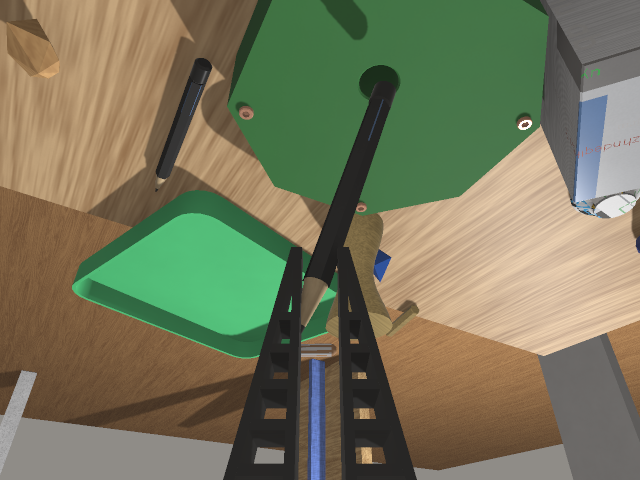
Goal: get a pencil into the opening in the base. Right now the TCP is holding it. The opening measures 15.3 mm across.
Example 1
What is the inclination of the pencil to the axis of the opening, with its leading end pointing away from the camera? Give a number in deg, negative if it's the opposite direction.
-1.4

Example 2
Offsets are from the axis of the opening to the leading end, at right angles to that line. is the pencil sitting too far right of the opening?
yes

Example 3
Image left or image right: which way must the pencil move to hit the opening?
Image left

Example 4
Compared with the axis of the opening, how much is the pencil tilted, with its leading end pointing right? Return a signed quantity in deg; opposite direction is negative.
18.5

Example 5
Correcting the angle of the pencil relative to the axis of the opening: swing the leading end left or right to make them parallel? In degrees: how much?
18.5 degrees left

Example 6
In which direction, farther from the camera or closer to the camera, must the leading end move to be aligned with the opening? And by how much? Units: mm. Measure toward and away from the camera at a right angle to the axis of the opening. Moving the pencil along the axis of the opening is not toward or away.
6 mm farther

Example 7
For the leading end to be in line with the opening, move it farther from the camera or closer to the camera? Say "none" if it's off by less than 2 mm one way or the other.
Farther
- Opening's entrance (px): (378, 83)
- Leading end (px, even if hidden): (385, 88)
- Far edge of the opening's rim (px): (380, 99)
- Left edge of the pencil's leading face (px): (377, 88)
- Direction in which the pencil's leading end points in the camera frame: [0.30, -0.82, 0.48]
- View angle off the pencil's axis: 41.6 degrees
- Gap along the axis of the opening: 11 mm
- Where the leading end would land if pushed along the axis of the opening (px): (383, 69)
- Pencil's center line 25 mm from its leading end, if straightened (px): (391, 134)
